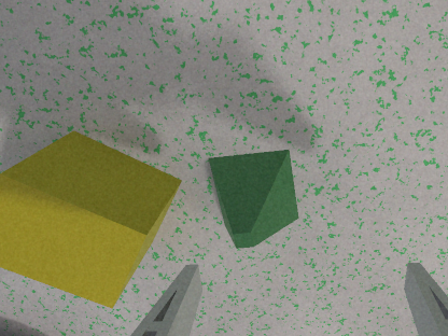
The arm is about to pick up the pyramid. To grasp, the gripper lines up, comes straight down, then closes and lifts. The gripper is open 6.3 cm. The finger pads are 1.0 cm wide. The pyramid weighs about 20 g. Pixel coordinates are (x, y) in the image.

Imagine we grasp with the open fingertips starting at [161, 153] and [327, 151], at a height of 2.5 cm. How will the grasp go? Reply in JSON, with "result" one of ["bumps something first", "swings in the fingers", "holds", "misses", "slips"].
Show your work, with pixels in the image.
Way in: clear.
Between the pads: nothing. They close 1.5 cm to the side of it.
Answer: {"result": "misses"}
